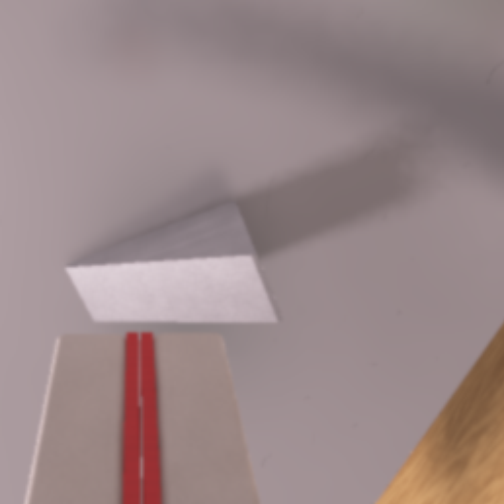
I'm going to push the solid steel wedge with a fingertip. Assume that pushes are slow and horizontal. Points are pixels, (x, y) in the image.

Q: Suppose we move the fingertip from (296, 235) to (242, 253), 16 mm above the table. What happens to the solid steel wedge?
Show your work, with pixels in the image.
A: In the image, it goes mostly left.
The center of mass is at (189, 270).
The push's line passes through the center of mass.
Pushing left, through the center of mass, slides it with almost no turn.
Answer: It slides along with almost no turn.
